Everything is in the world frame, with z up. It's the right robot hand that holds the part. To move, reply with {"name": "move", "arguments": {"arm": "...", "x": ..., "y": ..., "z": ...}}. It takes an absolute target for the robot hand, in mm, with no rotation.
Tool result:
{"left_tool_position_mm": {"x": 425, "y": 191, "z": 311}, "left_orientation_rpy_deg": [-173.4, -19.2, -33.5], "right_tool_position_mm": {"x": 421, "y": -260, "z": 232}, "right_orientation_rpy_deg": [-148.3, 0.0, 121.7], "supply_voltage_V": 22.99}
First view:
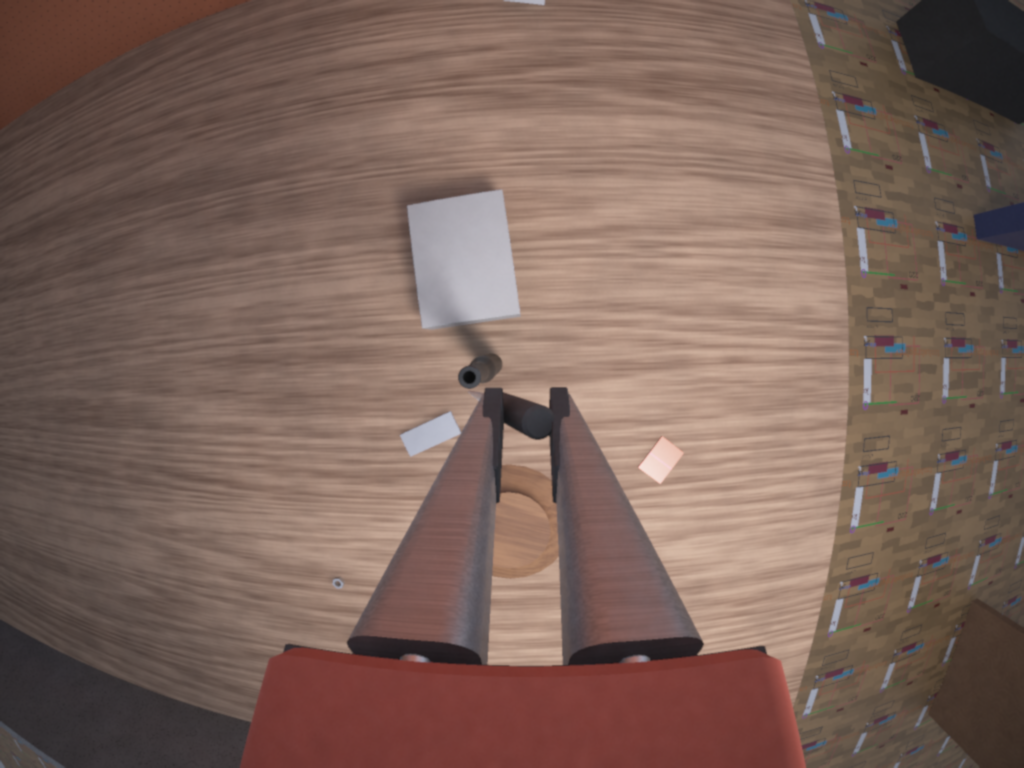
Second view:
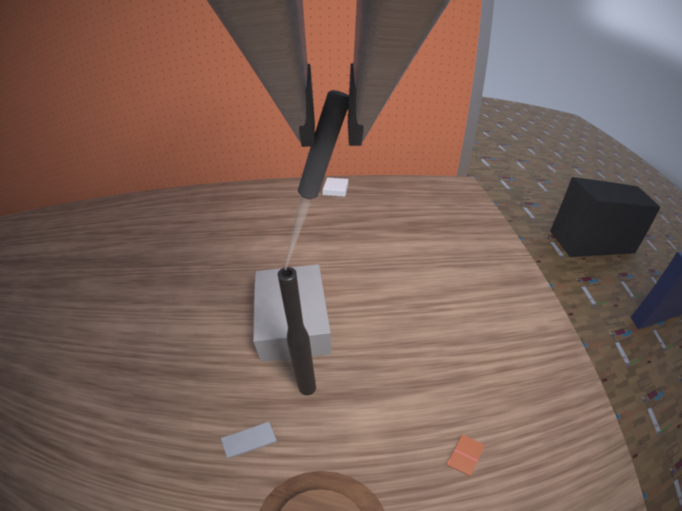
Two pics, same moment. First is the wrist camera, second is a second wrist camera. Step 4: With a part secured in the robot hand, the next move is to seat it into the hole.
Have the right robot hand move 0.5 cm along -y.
{"name": "move", "arguments": {"arm": "right", "x": 421, "y": -265, "z": 232}}
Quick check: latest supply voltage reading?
22.99 V
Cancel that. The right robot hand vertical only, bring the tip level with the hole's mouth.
{"name": "move", "arguments": {"arm": "right", "x": 421, "y": -260, "z": 223}}
